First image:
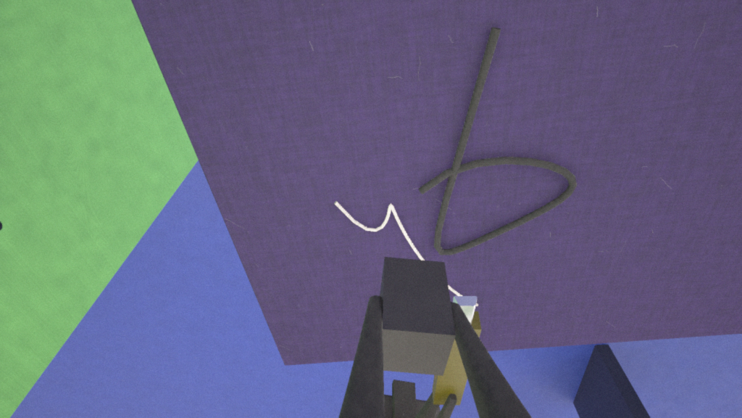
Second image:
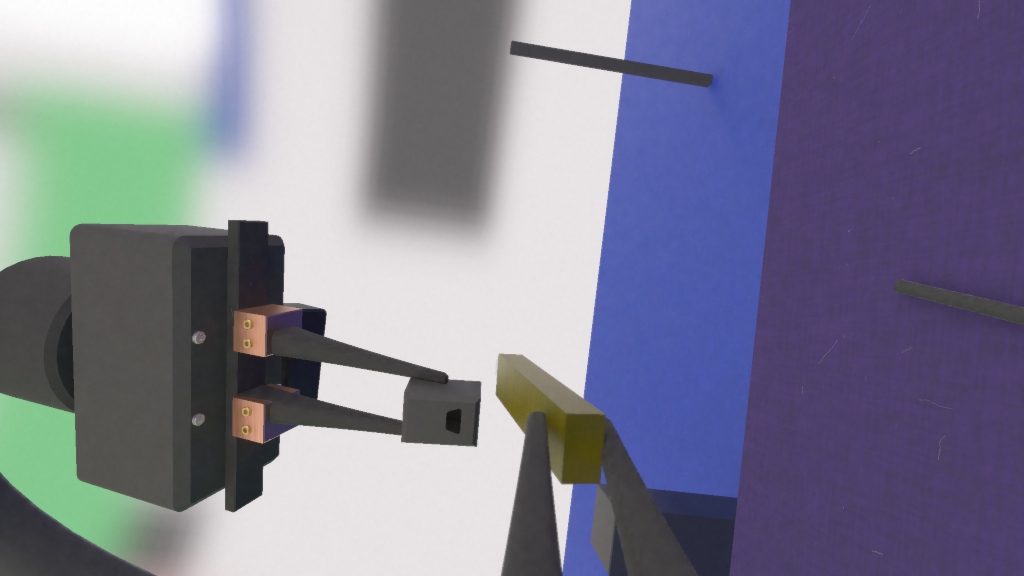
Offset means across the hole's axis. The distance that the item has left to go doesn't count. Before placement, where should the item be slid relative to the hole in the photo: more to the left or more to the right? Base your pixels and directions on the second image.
It should be slid more to the left.
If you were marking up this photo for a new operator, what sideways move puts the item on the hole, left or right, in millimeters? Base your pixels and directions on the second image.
Left, 16.5 mm
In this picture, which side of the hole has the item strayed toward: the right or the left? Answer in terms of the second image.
It has strayed toward the right.
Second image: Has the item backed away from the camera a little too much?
No
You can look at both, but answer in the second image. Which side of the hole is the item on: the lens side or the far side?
the lens side
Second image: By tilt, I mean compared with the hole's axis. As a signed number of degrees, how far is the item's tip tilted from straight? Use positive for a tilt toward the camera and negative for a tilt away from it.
-6.1°
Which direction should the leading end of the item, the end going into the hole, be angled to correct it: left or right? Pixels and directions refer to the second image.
right
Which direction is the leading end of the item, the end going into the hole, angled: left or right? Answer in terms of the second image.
left
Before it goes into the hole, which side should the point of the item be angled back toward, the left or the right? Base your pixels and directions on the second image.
It should be angled back toward the right.
